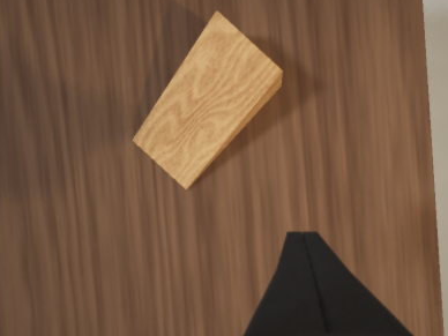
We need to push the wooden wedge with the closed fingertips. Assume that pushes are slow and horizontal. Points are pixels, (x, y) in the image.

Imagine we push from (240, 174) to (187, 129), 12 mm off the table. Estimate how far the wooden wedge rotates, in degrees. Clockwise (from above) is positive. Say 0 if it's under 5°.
28
